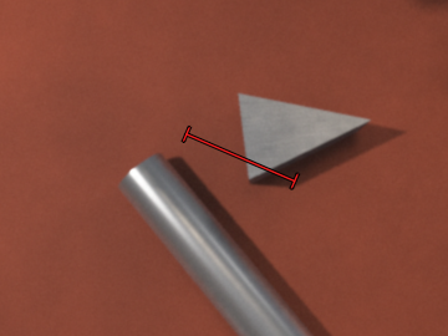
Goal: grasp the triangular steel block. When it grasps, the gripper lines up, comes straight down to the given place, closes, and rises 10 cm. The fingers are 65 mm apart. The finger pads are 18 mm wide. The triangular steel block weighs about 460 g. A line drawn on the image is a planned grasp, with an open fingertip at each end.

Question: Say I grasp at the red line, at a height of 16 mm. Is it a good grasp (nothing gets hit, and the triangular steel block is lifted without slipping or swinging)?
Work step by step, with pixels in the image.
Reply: Open fingertips: (186, 134) and (294, 181)
Way in: clear.
The fingers overlap it by 23 mm from their tips.
They meet a corner or a slope.
That's too steep for friction to hold.
Answer: No
